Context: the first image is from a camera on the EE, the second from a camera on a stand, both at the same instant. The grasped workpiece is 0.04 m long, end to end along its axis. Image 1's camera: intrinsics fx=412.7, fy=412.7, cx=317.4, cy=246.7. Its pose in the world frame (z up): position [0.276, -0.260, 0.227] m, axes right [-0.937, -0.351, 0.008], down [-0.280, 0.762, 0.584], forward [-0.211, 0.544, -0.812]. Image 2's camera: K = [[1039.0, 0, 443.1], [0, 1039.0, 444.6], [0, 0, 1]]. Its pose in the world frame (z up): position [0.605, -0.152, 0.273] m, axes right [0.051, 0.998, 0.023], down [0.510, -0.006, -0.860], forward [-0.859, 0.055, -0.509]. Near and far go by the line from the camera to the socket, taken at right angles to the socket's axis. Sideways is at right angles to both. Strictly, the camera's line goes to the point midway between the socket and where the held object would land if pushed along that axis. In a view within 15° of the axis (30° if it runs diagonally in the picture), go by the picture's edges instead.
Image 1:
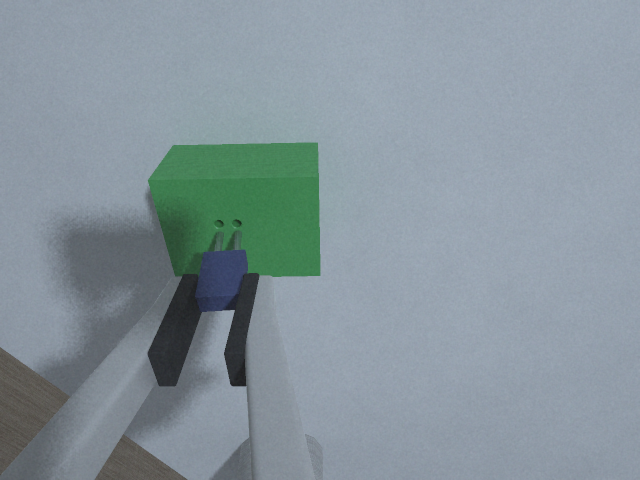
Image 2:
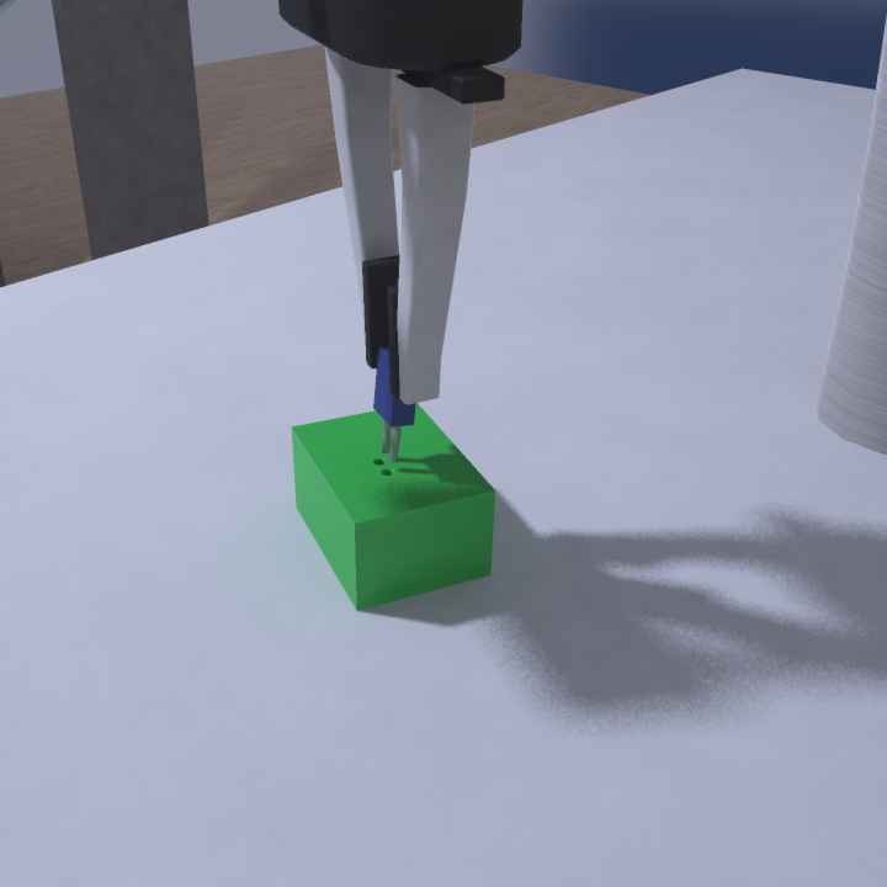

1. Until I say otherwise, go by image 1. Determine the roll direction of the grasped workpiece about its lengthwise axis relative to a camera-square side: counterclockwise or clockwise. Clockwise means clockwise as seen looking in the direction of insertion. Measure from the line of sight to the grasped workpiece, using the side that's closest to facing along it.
Counterclockwise
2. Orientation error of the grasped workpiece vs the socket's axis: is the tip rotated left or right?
Left
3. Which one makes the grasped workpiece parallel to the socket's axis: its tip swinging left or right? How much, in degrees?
Right, 6°
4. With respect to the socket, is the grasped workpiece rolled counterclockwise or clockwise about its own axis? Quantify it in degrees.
0°
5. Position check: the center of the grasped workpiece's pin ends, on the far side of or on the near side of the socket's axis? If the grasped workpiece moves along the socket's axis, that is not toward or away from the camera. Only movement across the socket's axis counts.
Far side
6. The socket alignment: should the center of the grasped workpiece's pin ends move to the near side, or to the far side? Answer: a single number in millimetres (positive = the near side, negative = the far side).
2.2
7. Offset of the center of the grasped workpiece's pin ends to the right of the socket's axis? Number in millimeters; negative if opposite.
2.0
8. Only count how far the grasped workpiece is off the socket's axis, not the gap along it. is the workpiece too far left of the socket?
no
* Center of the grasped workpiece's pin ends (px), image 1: (229, 233)
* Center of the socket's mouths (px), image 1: (227, 224)
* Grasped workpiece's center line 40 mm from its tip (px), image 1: (220, 302)
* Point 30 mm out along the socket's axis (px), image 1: (214, 265)
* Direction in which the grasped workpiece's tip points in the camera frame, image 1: [-0.07, -0.67, 0.74]
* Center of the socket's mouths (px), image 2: (383, 466)
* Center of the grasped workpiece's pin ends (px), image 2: (389, 456)
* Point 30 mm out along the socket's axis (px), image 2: (382, 394)
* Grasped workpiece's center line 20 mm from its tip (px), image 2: (394, 406)
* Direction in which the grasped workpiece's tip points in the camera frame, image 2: [-0.11, 0.90, 0.41]
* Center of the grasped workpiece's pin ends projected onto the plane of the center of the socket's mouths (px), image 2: (389, 463)
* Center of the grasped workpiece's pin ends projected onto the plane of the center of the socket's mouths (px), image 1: (230, 229)
